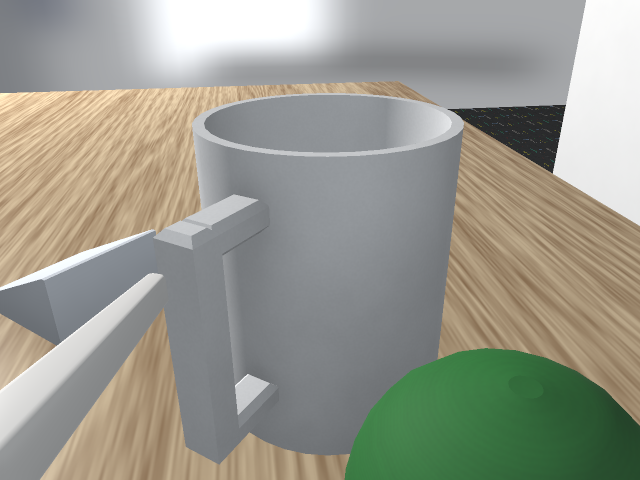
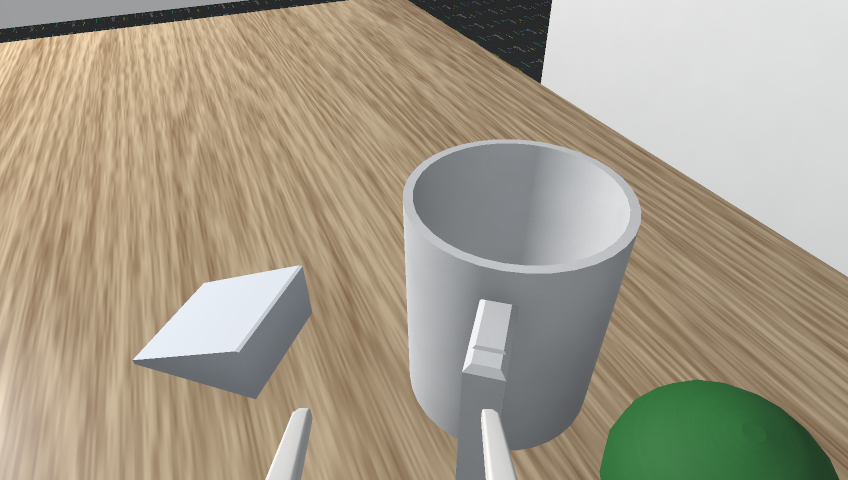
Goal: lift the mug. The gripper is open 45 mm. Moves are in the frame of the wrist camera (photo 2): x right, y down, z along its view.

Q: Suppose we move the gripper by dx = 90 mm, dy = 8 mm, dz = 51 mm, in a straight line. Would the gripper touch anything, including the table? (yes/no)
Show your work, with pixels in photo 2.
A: Path of the gripper's tip: [396, 414] to [653, 388]
Height above the table: 78 mm to 40 mm
After 48 mm, a finger hits the mug at [460, 415].
Answer: yes

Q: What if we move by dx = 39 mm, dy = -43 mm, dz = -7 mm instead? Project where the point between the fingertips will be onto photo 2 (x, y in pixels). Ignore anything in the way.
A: [549, 250]

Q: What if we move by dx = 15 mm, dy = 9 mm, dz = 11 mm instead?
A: [450, 432]

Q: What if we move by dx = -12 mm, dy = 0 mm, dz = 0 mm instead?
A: [351, 414]

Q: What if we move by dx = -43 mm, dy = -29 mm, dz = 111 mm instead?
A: [319, 275]

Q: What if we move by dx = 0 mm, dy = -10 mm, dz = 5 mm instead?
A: [397, 370]

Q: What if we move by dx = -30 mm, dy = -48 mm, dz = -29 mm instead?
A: [244, 228]

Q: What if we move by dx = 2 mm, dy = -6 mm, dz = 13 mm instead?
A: [406, 378]
